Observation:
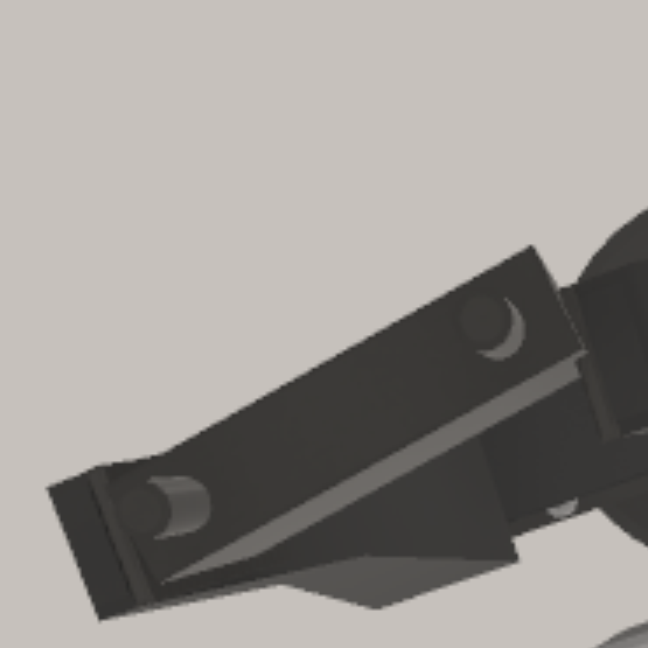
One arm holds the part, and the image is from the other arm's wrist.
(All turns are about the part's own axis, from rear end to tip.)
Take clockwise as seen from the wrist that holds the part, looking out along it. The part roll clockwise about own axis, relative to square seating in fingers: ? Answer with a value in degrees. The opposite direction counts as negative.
9
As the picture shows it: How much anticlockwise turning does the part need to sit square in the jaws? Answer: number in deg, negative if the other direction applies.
-9
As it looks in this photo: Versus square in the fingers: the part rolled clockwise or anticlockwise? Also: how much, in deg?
Anticlockwise, 9°
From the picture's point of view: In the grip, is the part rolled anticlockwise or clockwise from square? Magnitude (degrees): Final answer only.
Anticlockwise, 9°
